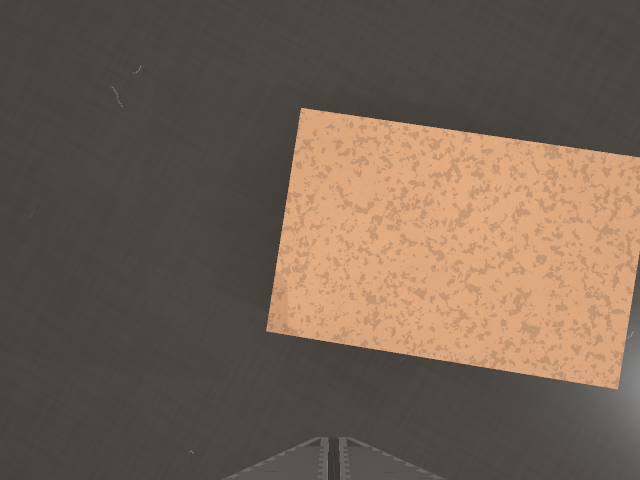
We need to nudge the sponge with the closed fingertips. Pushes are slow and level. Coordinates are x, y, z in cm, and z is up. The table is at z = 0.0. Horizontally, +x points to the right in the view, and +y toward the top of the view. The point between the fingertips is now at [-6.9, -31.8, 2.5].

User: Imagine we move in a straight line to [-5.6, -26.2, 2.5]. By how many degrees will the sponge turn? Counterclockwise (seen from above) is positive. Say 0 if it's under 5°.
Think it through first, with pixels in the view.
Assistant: The push goes from [333, 446] to [374, 271].
In the view, it goes mostly up.
The center of mass is at [442, 246]. Projected to the push's height, it's at [451, 246].
The push's line passes left of the center of mass.
Pushing up, left of the center of mass, turns it clockwise.
Answer: -14
